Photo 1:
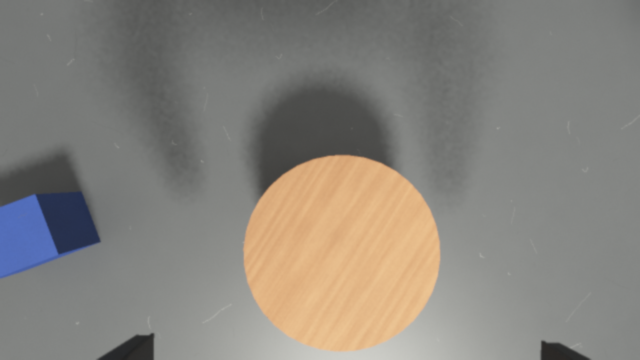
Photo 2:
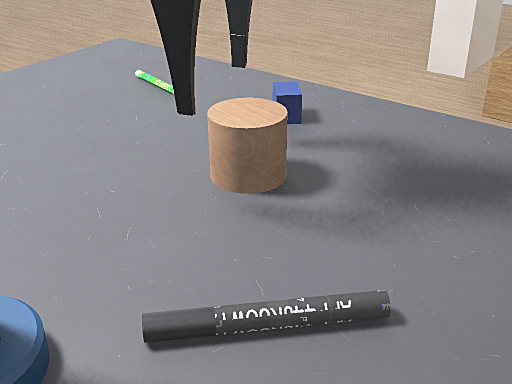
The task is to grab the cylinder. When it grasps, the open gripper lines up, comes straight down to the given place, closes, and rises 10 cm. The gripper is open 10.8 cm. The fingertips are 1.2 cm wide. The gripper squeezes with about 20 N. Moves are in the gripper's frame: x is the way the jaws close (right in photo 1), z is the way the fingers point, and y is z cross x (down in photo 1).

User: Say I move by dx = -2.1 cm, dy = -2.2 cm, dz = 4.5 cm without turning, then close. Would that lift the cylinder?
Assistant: Yes

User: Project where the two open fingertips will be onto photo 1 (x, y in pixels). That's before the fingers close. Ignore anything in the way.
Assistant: [149, 247] and [424, 253]

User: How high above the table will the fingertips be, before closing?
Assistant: 2.9 cm
